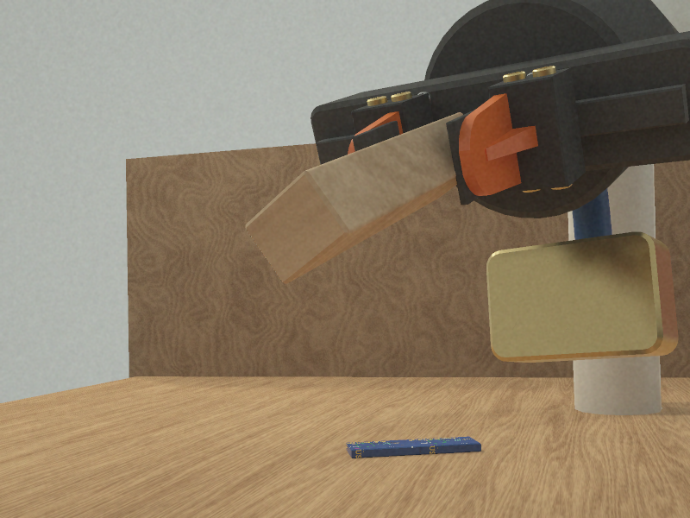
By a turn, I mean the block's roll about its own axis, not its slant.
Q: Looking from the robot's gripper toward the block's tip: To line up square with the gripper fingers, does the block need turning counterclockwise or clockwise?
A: counterclockwise

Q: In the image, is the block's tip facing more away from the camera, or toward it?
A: toward

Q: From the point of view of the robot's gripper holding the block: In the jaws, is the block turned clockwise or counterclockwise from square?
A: clockwise
